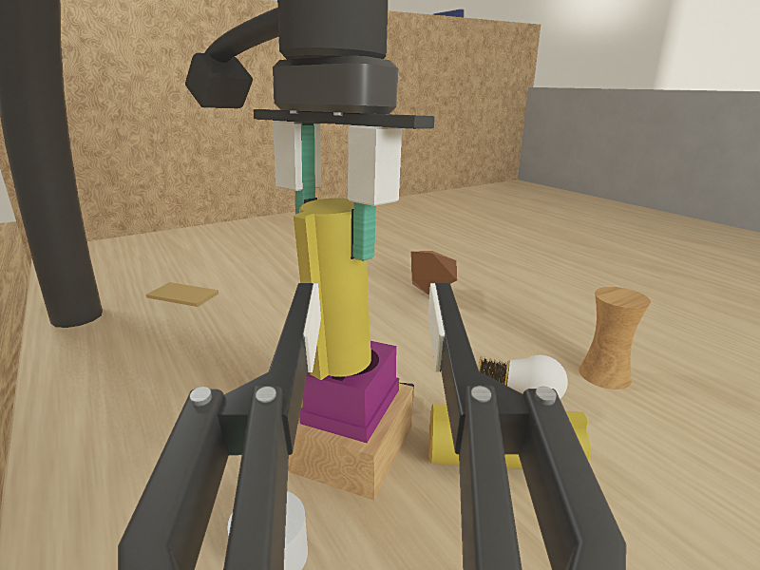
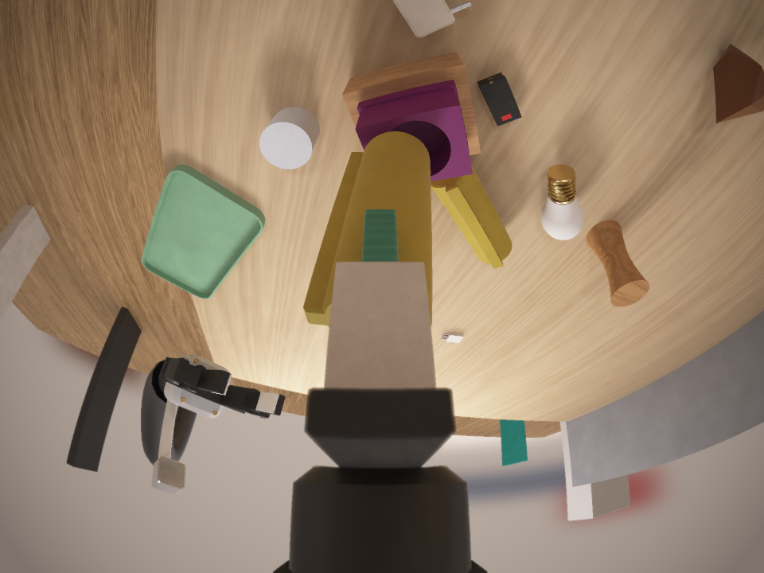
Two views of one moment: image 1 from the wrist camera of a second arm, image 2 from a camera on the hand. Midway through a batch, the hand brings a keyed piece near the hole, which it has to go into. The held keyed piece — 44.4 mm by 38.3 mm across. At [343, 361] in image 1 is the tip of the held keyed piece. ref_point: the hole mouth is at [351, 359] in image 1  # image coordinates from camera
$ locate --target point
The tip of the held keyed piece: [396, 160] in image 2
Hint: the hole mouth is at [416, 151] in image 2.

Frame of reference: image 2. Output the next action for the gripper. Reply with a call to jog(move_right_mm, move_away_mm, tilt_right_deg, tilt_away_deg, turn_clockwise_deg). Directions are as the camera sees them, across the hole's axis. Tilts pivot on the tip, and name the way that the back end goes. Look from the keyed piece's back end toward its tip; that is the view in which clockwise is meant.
jog(11.8, -3.0, 2, 1, -18)
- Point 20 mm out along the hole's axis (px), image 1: [350, 334]
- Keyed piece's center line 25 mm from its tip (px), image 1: [340, 329]
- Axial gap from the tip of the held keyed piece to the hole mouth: 5.8 mm
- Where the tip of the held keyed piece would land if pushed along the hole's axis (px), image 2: [396, 155]
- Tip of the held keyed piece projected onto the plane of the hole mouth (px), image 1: [343, 368]
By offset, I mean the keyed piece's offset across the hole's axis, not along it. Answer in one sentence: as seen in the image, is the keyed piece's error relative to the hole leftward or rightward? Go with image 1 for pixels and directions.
Its error is leftward.
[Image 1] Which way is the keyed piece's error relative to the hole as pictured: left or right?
Left
